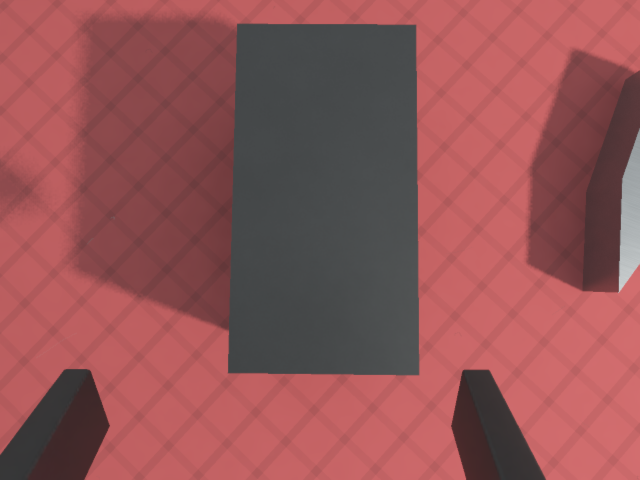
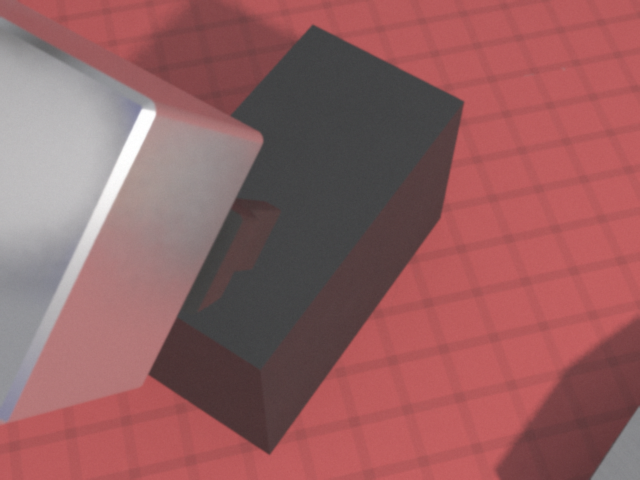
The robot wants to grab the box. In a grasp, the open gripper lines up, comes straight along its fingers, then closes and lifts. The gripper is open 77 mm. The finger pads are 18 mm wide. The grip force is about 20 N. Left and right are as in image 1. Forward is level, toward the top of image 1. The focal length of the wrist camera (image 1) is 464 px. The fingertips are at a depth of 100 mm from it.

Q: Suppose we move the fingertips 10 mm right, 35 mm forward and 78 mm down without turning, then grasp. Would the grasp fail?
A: No.

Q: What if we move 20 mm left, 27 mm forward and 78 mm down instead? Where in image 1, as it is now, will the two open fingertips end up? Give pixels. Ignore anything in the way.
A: [147, 277] and [345, 277]

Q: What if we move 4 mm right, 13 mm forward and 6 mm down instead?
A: [132, 334] and [465, 334]

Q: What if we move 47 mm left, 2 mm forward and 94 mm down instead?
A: [96, 337] and [279, 337]

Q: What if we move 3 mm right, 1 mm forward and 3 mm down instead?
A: [123, 389] and [467, 390]

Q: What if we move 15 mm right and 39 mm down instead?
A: [213, 366] and [470, 366]
